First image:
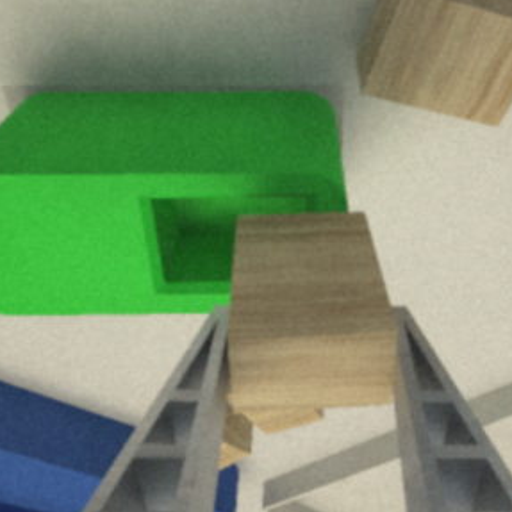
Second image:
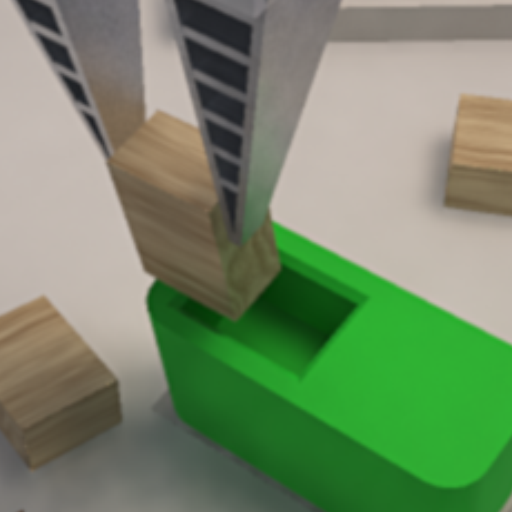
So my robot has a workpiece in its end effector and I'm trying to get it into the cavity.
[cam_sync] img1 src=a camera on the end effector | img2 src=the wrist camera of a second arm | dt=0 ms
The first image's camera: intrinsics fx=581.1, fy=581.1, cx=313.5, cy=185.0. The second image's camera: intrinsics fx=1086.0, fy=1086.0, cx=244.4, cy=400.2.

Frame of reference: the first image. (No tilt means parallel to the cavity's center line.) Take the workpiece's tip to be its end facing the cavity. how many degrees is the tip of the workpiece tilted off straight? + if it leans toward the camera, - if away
-2°
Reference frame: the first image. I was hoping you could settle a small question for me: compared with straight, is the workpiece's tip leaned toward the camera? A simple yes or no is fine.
No
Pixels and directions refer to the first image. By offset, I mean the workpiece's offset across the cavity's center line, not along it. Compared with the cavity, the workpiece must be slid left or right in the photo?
Left
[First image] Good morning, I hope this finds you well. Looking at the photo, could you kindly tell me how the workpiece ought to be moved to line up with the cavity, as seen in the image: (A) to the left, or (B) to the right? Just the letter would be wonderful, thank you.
A
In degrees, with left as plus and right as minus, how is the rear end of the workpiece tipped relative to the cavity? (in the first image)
-2°
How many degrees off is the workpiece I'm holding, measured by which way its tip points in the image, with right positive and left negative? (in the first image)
-2°
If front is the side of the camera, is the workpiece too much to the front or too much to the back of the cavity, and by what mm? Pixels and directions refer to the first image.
Too much to the front, 2.2 mm.
